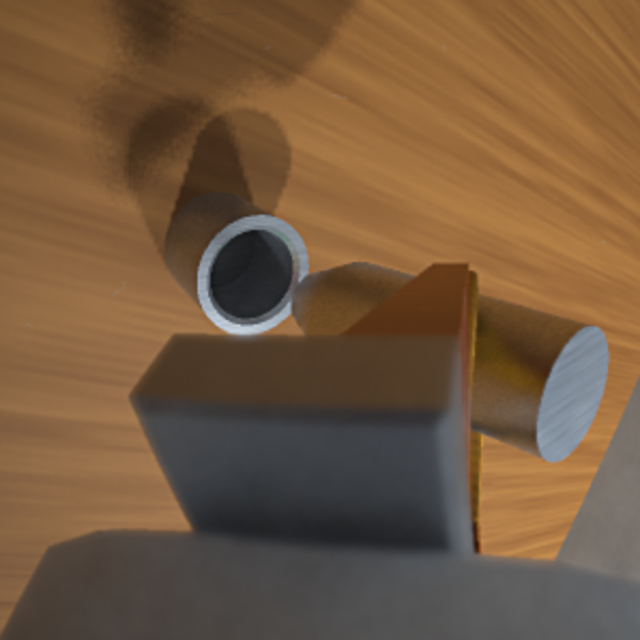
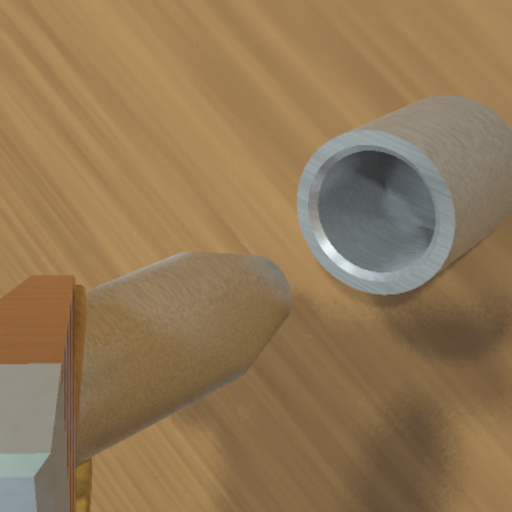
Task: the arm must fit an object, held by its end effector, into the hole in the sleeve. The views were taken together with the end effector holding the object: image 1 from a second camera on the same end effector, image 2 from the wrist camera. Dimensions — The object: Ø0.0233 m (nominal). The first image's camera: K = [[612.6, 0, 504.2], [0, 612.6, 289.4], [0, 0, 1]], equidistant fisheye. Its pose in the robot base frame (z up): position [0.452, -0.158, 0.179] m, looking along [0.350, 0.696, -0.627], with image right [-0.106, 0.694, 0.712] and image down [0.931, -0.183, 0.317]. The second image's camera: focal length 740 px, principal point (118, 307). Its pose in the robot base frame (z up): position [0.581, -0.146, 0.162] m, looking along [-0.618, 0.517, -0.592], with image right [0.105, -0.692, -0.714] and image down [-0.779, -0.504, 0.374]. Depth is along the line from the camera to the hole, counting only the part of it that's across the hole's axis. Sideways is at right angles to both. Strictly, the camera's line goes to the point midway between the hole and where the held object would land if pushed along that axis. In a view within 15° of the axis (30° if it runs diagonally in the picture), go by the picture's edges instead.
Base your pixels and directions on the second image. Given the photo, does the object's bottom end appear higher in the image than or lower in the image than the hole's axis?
lower

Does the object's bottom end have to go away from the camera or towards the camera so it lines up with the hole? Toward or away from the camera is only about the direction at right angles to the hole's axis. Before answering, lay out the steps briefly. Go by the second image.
The second image: leading end at (265, 289), hole at (369, 215)
The first image: leading end at (313, 300), hole at (254, 276)
Let g be the gap along the axis, d the offset away from the second image's camera, and s the offset downward in the second image
s ≈ 2.0 mm
In the second image it looks 21.2 mm out along the axis: 0.56 g + 0.83 d - 0.01 s = 21.2
In the first image it looks -3.6 mm across the axis (down is positive): -0.99 d + 0.15 s = -3.6
Solving: g = 32.1 mm, d = 3.9 mm
So: towards

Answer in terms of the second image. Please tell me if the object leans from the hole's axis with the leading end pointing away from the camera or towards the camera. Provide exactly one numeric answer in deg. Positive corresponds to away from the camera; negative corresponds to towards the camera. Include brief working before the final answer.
If it were straight, the object would be seen about 43° from end-on
It's seen about 52° from end-on
Its tail end leans 52 - 43 = 9° away from the camera, so its leading end points towards the camera
So: -9

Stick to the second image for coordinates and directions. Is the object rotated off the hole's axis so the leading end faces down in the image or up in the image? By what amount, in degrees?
down, 5°

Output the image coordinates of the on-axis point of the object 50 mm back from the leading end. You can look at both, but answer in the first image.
(490, 365)

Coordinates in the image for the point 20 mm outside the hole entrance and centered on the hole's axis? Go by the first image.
(287, 301)

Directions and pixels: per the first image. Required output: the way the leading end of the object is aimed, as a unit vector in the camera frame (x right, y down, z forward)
[-0.81, -0.22, 0.54]

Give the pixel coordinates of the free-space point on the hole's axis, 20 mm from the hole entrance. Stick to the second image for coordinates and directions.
(313, 248)

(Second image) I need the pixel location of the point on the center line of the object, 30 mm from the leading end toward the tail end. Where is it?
(127, 353)

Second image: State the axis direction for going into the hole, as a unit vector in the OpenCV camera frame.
[0.71, -0.37, 0.59]

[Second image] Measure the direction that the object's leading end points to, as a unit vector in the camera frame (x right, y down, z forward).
[0.82, -0.35, 0.46]

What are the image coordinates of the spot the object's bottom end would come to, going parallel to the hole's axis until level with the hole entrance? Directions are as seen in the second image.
(359, 232)

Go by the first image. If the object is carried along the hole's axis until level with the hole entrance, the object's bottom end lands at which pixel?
(256, 260)
